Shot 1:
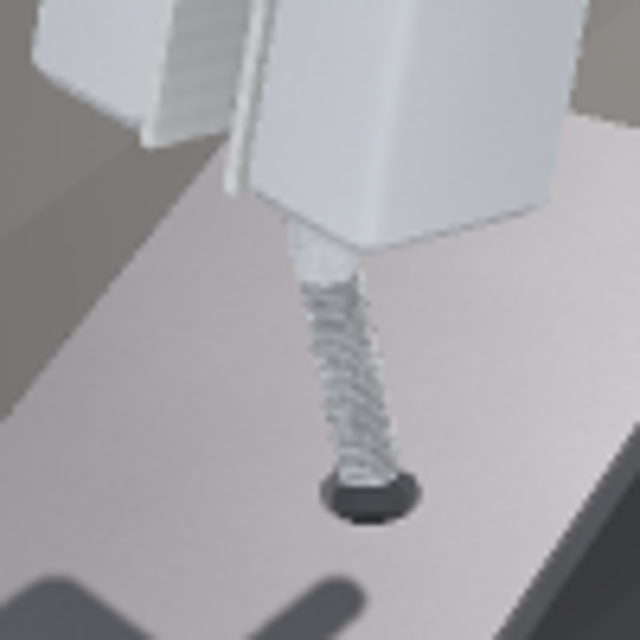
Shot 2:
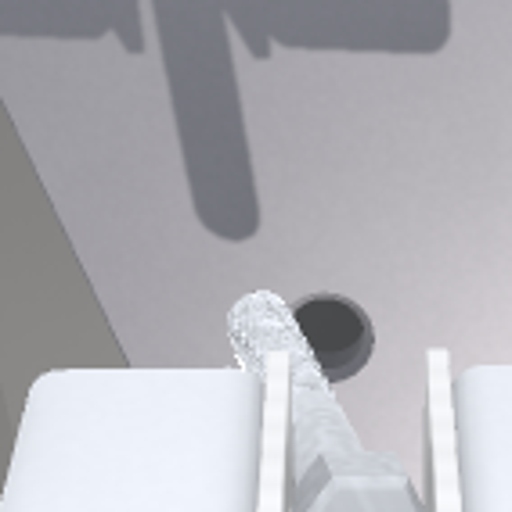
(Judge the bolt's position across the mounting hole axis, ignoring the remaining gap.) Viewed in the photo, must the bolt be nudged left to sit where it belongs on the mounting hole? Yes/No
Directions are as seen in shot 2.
No

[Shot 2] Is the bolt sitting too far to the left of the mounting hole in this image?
Yes

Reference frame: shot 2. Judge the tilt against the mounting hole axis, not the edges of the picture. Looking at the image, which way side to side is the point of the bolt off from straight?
Left

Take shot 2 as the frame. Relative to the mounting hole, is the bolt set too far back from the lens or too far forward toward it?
Too far forward toward the lens, 3.4 mm.

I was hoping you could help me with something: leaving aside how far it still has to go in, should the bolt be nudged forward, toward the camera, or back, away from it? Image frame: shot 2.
back

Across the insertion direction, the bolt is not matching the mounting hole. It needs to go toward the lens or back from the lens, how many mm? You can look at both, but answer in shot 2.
Back from the lens, 3.4 mm.
